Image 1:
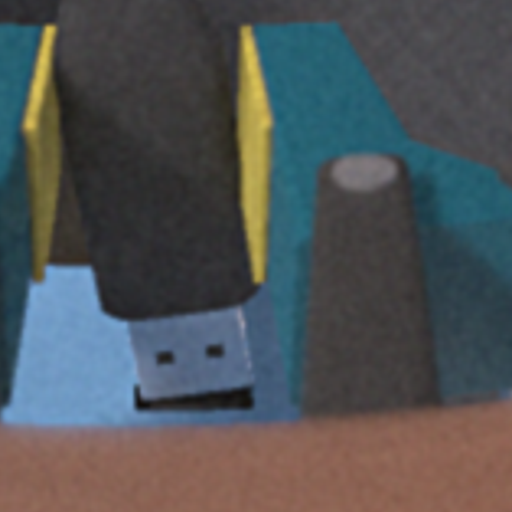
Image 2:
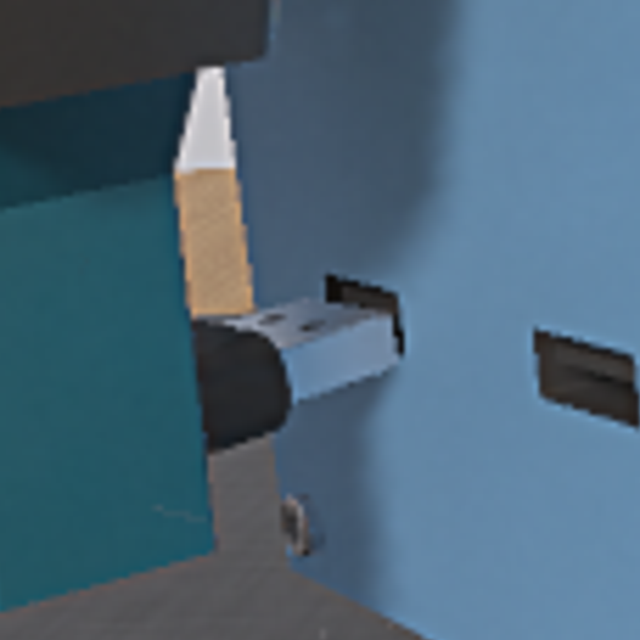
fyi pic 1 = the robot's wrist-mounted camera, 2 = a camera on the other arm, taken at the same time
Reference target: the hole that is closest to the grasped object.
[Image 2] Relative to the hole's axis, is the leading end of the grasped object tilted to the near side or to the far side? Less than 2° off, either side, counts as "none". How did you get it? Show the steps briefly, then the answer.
If it were straight, the grasped object would be seen about 64° from end-on
It's seen about 56° from end-on
Its rear end leans 64 - 56 = 8° to the near side, so its leading end points to the far side
Final answer: Far side
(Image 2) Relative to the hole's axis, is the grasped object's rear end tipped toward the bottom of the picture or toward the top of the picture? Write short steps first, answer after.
Leading end at (351, 330)
10 mm back along its center line: (252, 364)
If it were straight, that would be at (242, 357)
The difference has a component of 8.8 px toward the bottom of the picture
At about 12.63 px/mm, that's 8.8 / 12.63 = 0.7 mm
Its rear end leans asin(0.7 / 10) = 4° that way, so its leading end points toward the top of the picture
Final answer: Down
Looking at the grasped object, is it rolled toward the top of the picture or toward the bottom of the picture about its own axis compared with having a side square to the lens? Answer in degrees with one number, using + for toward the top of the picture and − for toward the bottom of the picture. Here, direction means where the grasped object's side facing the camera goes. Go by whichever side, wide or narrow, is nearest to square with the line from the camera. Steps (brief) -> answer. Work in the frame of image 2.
Across its leading end, its midline runs from (347, 304) to (356, 357)
Square to the camera, that would run from (343, 304) to (360, 357)
So it's rolled about 17° toward the bottom of the picture
Final answer: -17
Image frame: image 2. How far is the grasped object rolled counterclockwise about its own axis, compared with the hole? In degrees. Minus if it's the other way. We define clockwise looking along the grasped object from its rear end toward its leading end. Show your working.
Across its leading end, its midline runs from (347, 304) to (356, 357)
Matched to the hole, that would run from (347, 304) to (356, 357)
So it's rolled about 0°
Final answer: 0
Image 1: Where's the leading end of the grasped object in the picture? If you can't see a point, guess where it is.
(196, 382)
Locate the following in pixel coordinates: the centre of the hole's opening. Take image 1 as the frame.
(193, 396)
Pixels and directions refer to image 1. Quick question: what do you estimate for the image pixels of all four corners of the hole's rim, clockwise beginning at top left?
(134, 382), (251, 380), (255, 409), (134, 412)
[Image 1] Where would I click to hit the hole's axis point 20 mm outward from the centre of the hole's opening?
(195, 250)
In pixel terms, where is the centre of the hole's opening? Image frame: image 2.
(363, 313)
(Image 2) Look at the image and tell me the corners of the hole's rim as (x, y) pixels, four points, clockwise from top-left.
(323, 272), (398, 292), (406, 357), (330, 333)
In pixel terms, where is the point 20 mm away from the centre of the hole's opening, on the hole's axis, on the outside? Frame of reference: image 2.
(139, 368)
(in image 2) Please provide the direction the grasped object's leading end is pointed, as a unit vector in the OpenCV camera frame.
[0.79, -0.25, 0.55]
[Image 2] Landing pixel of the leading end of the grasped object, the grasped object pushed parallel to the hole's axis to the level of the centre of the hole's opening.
(363, 328)
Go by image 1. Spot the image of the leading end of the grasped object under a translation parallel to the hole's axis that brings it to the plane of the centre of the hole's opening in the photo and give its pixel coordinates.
(196, 389)
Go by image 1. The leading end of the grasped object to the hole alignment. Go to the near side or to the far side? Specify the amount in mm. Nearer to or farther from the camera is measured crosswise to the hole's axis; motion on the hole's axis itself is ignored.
1.3 mm to the near side
